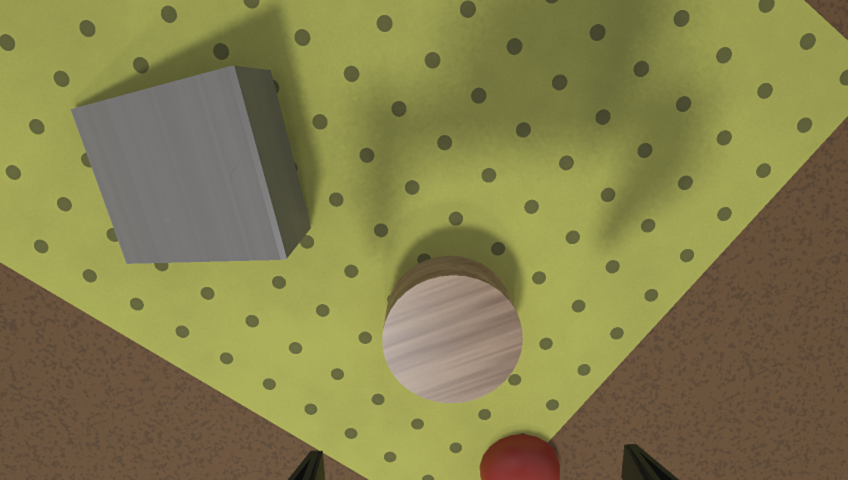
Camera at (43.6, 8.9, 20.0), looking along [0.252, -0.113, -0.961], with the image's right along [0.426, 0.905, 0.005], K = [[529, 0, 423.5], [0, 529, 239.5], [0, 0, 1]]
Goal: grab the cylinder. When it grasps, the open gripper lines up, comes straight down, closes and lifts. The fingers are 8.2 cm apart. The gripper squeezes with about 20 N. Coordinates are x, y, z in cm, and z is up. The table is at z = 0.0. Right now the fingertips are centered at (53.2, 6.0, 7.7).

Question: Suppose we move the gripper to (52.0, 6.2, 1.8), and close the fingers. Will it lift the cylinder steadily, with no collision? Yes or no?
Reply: Yes

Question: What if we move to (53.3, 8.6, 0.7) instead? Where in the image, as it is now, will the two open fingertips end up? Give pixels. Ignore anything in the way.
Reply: (413, 324) and (620, 320)

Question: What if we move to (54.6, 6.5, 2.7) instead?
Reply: (378, 398) and (599, 393)
